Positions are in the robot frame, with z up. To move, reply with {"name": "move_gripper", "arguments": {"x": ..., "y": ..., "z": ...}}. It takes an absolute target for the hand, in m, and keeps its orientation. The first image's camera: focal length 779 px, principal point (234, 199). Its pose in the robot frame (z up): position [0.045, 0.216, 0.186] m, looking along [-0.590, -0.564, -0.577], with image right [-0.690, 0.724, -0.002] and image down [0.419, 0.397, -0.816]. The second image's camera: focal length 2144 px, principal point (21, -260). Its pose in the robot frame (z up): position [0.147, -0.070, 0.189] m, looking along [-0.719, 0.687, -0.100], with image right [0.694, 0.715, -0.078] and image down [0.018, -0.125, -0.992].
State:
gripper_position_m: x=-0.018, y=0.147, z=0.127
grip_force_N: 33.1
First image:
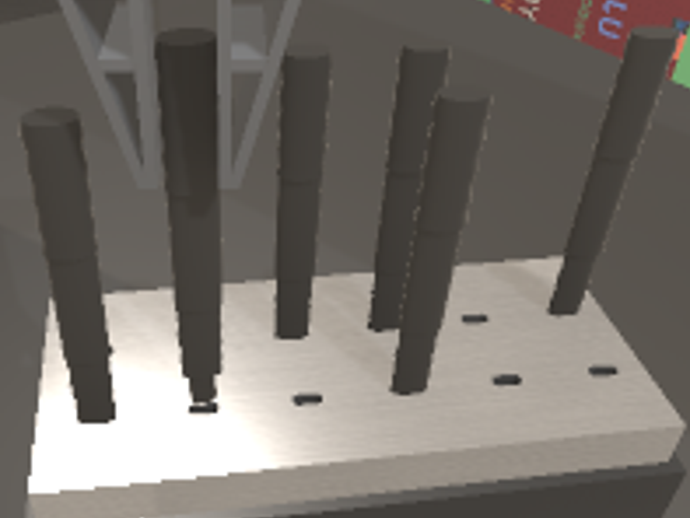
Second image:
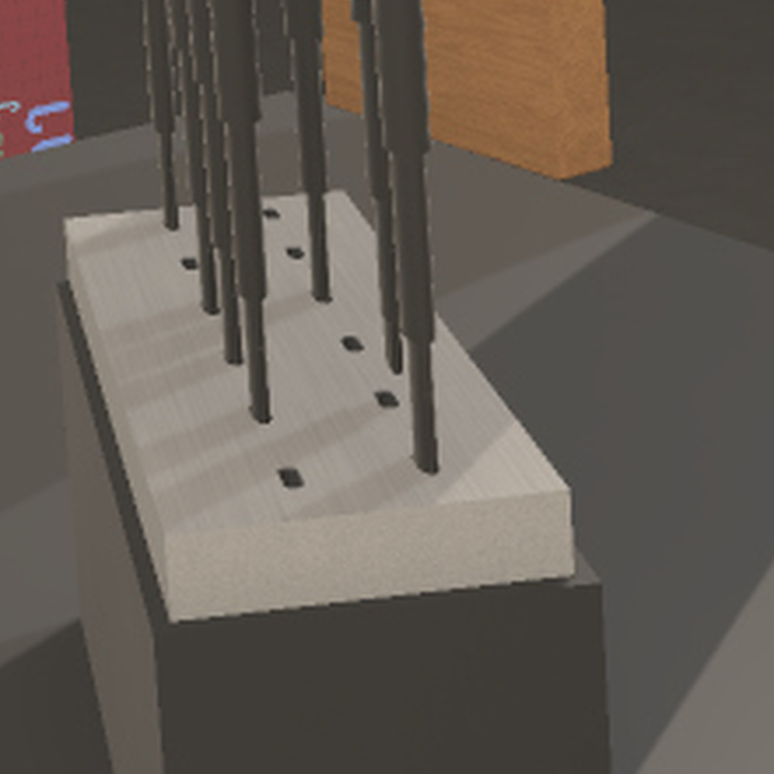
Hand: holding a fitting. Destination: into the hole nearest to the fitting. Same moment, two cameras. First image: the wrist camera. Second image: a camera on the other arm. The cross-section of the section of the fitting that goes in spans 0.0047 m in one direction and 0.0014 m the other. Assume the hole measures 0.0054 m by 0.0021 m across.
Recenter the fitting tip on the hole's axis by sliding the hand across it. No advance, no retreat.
{"name": "move_gripper", "arguments": {"x": -0.019, "y": 0.146, "z": 0.127}}

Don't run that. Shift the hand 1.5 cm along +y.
{"name": "move_gripper", "arguments": {"x": -0.018, "y": 0.162, "z": 0.127}}
